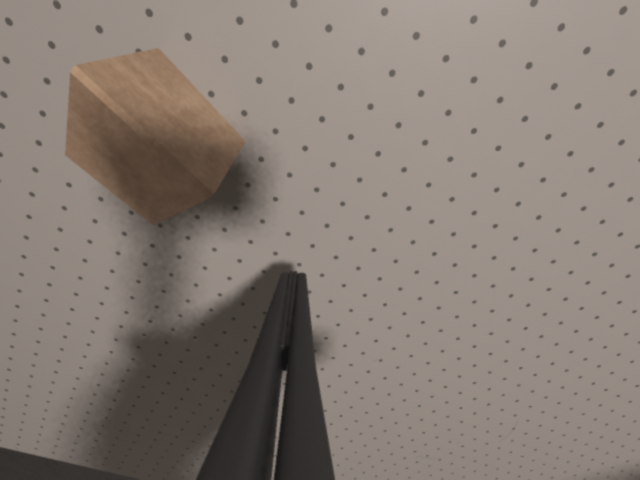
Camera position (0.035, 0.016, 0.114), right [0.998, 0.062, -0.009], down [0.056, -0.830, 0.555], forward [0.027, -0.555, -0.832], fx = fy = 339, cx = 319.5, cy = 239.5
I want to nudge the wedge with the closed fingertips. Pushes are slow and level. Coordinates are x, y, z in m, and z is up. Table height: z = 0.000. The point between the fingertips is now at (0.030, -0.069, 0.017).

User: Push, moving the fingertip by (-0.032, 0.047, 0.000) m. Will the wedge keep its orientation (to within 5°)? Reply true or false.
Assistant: false

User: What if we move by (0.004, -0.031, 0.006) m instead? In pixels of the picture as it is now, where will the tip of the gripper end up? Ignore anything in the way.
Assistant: (300, 349)

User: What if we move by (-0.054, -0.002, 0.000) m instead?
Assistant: (149, 279)

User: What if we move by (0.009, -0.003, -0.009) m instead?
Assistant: (317, 274)

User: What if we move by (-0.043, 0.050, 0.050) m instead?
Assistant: (22, 241)

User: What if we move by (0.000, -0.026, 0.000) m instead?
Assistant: (292, 329)

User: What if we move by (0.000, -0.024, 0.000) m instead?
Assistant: (293, 326)
